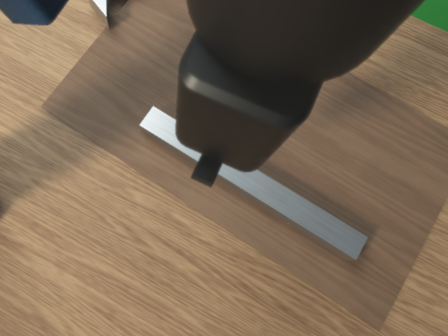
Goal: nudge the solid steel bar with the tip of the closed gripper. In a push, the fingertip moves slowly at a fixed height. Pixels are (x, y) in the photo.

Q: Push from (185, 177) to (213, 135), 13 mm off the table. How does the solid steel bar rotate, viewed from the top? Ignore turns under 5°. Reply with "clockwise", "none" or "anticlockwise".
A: clockwise
